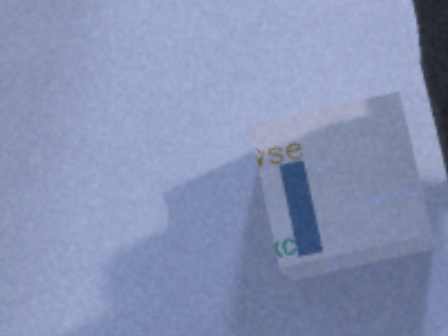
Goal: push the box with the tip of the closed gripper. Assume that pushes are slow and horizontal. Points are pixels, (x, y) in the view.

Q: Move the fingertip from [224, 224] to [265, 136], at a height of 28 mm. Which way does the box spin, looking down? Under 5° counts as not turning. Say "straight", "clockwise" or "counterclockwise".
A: clockwise
